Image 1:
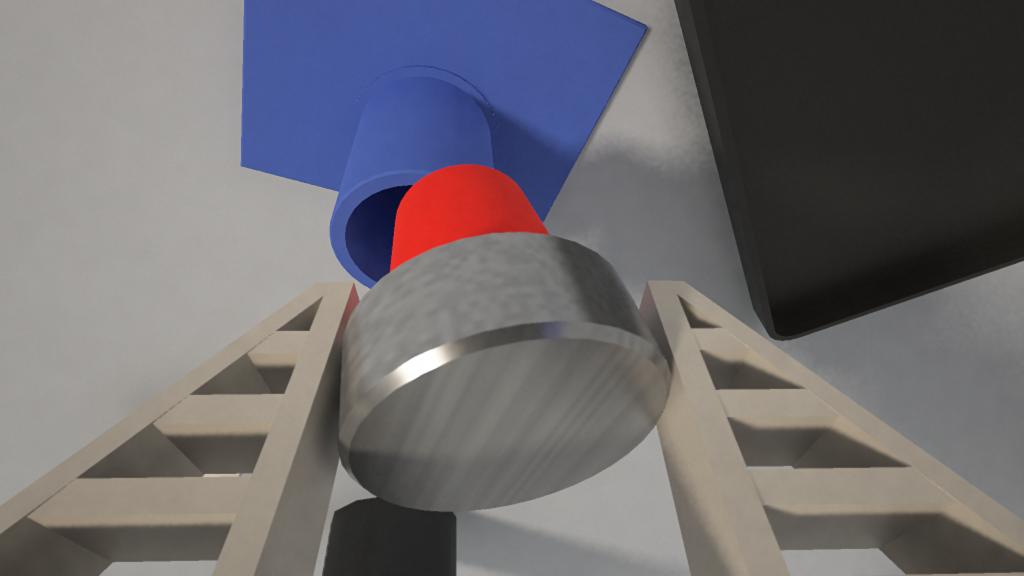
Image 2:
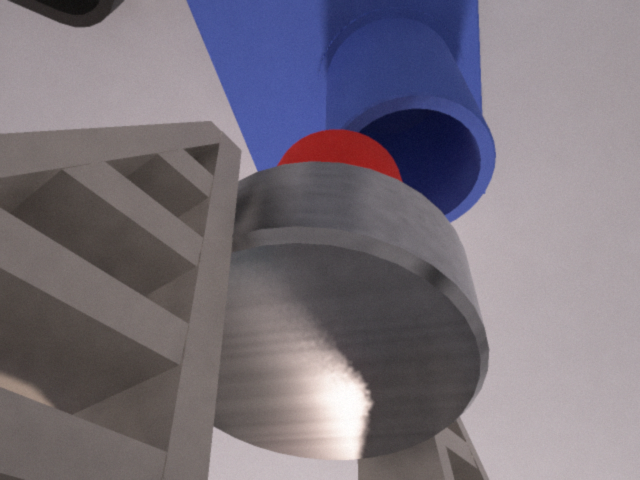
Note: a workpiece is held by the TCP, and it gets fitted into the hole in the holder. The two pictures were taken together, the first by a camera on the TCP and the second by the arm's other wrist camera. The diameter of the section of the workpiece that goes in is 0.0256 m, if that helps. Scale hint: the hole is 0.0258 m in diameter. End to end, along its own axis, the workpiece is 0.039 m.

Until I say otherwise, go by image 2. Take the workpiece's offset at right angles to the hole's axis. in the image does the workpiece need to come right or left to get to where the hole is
right

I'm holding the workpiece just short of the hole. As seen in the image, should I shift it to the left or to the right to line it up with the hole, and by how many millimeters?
To the right, 12.9 mm

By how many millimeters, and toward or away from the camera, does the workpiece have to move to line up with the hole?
3.8 mm away from the camera.

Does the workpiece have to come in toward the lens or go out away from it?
out

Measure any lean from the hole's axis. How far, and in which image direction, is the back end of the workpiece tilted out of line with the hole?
3° to the left

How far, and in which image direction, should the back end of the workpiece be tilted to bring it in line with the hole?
3° to the right

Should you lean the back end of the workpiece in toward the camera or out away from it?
away

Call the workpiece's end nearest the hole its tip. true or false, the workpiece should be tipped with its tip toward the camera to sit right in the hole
true
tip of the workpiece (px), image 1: (464, 224)
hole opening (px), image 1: (417, 244)
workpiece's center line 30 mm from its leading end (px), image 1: (499, 375)
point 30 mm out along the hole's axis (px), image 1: (406, 380)
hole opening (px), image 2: (408, 173)
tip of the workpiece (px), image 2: (337, 189)
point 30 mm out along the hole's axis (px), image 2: (435, 296)
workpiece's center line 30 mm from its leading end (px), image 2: (320, 313)
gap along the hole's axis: 7.3 mm
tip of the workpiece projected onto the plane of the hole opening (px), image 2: (337, 165)
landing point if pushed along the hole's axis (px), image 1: (463, 198)
